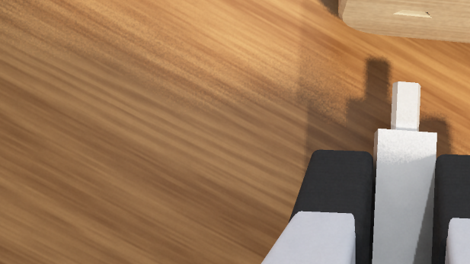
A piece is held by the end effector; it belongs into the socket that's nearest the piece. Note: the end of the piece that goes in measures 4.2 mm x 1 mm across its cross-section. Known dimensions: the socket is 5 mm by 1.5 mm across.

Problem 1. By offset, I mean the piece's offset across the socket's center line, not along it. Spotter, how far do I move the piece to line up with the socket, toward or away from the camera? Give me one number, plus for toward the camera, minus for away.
+3.2 mm

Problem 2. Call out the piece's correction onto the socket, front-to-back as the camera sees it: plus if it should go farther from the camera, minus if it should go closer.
-3.2 mm
